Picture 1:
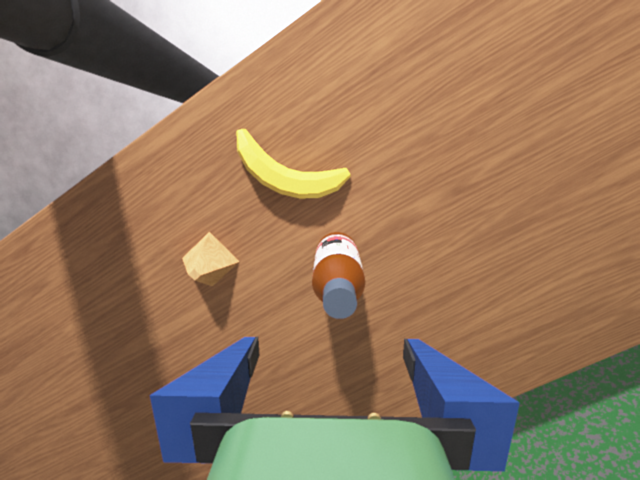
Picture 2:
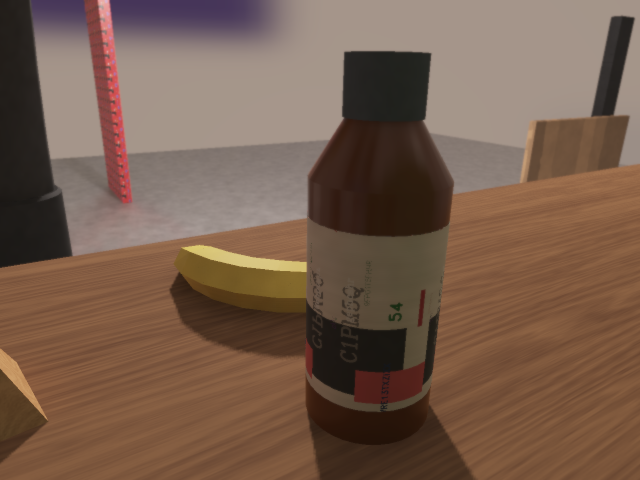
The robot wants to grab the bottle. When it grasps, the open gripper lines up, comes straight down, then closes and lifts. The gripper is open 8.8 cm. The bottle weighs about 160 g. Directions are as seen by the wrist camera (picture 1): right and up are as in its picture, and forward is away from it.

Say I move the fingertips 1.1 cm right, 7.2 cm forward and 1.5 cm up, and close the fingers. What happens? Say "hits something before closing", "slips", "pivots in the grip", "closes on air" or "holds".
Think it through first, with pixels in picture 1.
Open fingertips: [289, 298] and [393, 299]
Their height above the table: 12.7 cm
Way in: clear.
The fingers overlap it by 0.9 cm from their tips.
Width at the pads: 2.7 cm
Once gripped, the pads press on it head-on.
Weight: about 160 g
Center of mass: [337, 268], 0.1 cm horizontally from the middle of where it's gripped
The pads can hold that.
Answer: holds

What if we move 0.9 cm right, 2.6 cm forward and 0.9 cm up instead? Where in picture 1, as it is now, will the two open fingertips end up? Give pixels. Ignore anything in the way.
[278, 320] and [405, 321]

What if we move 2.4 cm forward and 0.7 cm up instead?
[266, 322] and [393, 324]
